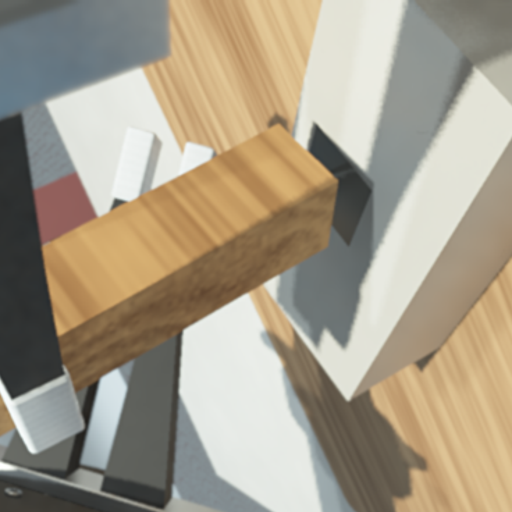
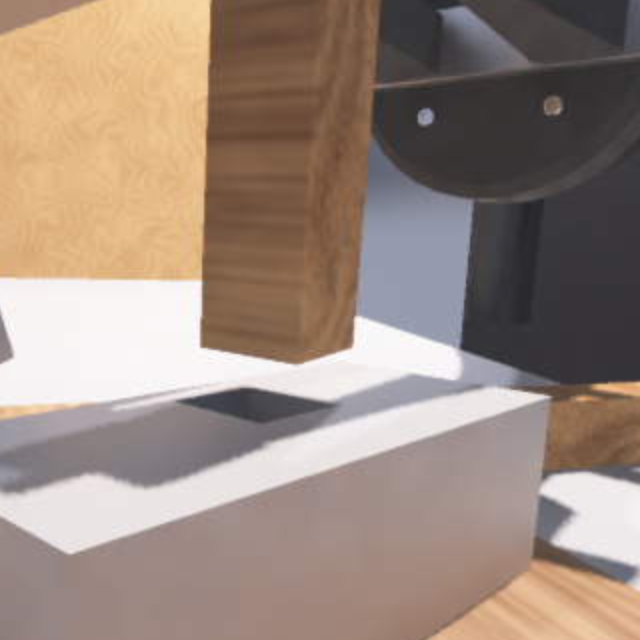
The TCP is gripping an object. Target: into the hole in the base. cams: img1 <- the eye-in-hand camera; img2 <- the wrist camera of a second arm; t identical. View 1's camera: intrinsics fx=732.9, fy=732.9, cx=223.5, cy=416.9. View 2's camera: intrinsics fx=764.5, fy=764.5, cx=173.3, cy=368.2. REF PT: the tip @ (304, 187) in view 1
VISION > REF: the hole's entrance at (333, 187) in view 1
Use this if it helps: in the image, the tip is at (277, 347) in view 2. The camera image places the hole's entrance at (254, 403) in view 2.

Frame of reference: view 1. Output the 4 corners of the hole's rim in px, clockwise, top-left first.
(316, 122), (372, 190), (348, 247), (300, 184)

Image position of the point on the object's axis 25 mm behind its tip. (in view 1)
(214, 236)

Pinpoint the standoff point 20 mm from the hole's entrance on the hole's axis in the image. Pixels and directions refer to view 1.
(265, 220)

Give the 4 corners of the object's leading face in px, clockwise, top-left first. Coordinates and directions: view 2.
(199, 347), (260, 333), (353, 348), (297, 365)

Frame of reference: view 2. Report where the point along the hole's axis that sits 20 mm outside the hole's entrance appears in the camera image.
(259, 297)

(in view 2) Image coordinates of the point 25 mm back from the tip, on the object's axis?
(284, 214)

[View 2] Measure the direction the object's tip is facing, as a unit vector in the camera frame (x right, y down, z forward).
[-0.02, 0.97, 0.23]

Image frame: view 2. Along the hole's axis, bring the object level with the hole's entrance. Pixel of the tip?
(274, 398)

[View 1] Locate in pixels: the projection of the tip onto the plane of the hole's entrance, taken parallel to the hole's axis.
(338, 170)

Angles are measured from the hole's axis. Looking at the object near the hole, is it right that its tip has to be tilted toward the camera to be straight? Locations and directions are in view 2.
Yes

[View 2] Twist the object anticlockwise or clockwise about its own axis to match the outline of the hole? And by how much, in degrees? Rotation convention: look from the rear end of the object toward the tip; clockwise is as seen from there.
8° clockwise

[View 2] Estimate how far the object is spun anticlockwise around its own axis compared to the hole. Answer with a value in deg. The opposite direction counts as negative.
8

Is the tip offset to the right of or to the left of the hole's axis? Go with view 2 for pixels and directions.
Right

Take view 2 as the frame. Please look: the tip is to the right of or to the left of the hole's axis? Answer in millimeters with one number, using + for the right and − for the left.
4

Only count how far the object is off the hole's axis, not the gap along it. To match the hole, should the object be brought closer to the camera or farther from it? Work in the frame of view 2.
Closer

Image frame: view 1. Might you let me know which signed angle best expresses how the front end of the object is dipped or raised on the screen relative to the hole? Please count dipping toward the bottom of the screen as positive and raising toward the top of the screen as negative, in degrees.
-3°

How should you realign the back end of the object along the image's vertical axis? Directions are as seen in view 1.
Tilt it up
